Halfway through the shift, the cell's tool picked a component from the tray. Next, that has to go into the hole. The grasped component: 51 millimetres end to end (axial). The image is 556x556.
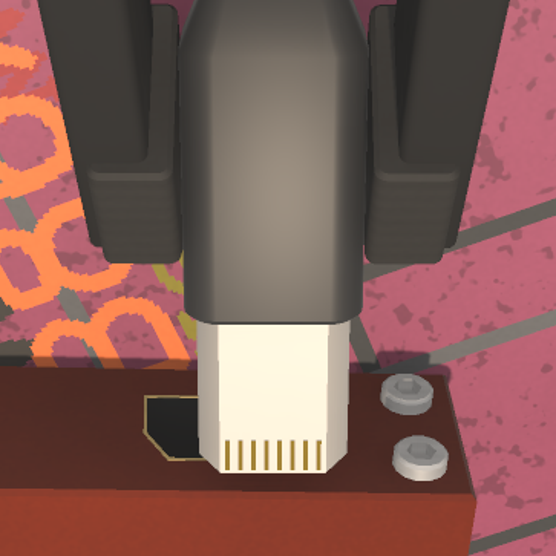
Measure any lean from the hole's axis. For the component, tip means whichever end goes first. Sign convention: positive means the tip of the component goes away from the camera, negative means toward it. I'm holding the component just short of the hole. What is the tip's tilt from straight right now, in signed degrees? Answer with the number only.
-9
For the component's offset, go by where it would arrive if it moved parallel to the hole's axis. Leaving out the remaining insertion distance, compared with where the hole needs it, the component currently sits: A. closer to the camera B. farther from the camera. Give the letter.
A
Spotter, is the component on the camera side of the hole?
Yes
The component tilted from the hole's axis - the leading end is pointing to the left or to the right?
right
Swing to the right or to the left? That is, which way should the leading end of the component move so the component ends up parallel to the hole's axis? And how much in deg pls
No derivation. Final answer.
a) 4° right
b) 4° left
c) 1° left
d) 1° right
b
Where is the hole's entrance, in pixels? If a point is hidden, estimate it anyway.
(220, 427)
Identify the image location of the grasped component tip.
(273, 450)
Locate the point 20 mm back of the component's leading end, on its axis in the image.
(273, 278)
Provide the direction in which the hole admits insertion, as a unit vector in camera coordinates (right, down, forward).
[-0.07, 0.85, 0.52]
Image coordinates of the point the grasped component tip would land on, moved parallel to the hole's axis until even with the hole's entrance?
(272, 460)
